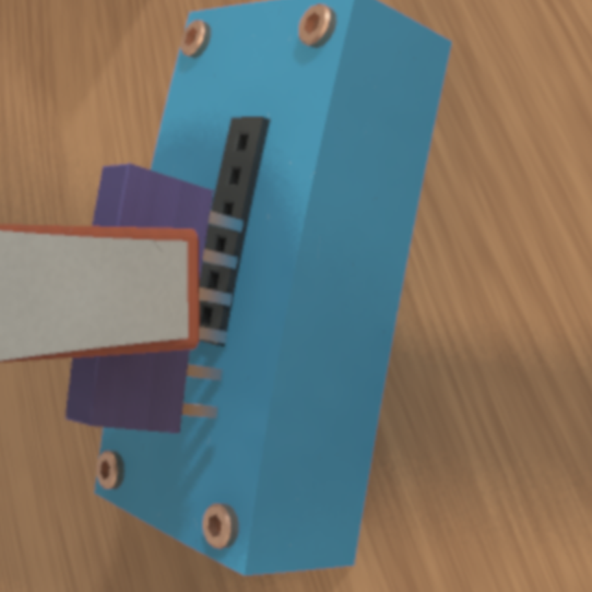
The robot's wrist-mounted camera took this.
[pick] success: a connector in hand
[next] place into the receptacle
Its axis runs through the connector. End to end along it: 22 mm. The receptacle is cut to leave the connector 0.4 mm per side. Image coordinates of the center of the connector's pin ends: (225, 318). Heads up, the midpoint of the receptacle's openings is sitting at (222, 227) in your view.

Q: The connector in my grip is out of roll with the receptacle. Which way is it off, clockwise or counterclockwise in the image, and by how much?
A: Counterclockwise, by 6°.

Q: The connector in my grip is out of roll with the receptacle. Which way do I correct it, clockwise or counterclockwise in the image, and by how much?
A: Clockwise, by 6°.

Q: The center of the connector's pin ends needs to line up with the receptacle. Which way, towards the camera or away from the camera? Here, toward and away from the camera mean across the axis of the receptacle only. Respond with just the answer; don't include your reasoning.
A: away

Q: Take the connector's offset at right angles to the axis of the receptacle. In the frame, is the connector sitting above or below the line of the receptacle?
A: Below

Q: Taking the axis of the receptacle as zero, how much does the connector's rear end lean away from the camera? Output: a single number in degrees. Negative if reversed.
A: -3

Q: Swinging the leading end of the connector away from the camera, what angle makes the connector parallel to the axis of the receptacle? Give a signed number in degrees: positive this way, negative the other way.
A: -3

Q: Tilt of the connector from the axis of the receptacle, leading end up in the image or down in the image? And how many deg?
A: 1° down

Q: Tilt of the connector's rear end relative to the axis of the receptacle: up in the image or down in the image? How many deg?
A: 1° up

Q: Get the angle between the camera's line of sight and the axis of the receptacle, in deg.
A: 53

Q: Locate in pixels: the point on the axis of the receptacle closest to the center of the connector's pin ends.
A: (209, 224)

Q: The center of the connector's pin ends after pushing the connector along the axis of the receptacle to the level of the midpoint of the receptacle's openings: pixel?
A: (239, 320)
